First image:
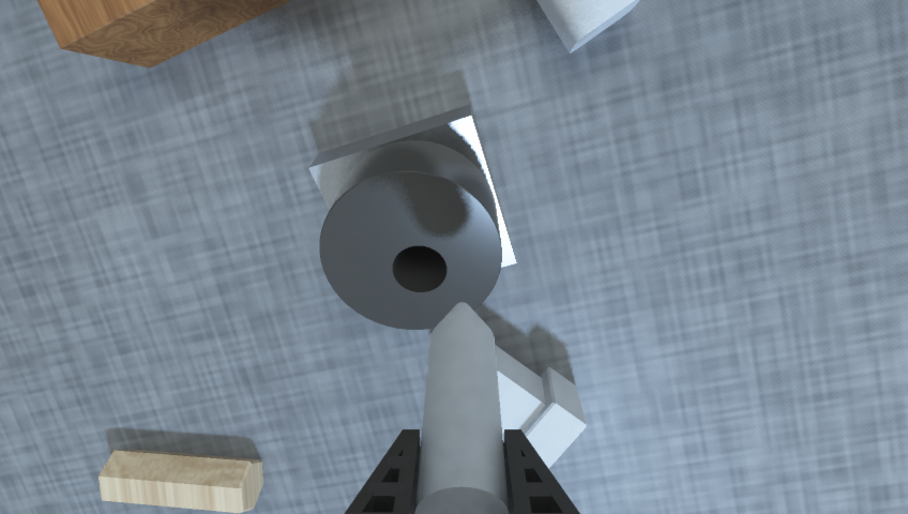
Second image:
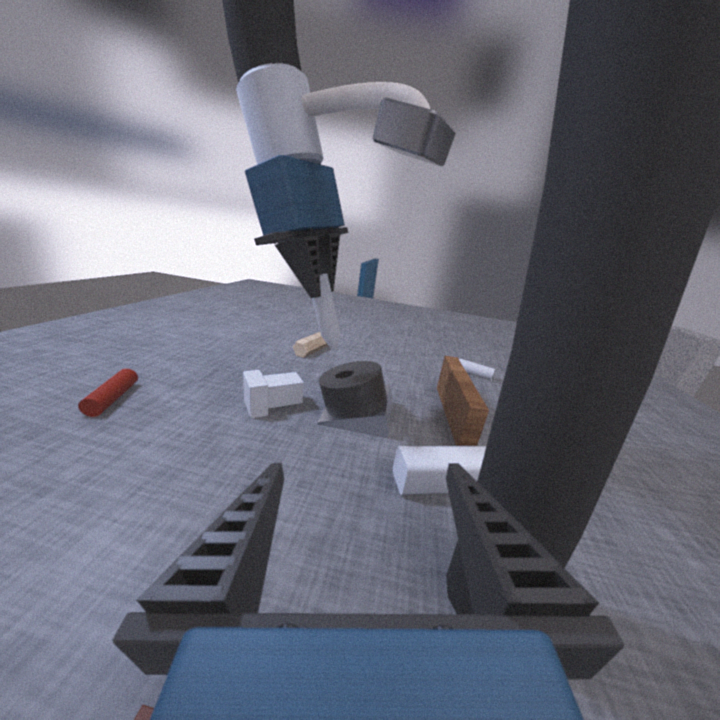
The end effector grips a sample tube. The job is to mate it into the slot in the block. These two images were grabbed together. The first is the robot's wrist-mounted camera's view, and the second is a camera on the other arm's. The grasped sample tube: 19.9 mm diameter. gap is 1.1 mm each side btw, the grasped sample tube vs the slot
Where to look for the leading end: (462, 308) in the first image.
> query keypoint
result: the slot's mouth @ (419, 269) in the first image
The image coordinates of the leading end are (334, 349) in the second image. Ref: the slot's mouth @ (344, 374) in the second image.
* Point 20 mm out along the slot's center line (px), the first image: (416, 297)
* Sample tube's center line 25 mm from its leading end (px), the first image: (462, 358)
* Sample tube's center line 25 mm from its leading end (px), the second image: (329, 326)
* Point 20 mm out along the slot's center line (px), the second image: (340, 357)
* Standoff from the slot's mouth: 35.8 mm
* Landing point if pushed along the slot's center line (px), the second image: (342, 381)
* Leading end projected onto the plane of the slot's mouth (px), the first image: (461, 255)
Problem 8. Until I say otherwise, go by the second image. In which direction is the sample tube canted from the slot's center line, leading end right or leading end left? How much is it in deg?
0 deg
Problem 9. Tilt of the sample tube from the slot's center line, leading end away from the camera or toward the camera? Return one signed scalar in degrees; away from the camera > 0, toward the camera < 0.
0
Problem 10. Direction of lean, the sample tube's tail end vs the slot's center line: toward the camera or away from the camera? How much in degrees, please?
0 deg
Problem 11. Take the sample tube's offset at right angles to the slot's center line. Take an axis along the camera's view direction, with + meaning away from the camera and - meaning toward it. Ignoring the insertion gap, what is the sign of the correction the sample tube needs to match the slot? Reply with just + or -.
+
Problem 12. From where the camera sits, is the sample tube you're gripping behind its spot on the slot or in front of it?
In front
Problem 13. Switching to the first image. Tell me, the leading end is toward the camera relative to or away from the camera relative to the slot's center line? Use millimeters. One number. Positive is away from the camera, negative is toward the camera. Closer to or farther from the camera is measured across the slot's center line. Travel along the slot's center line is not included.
-7.9
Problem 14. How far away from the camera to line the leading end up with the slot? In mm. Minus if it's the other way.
7.9
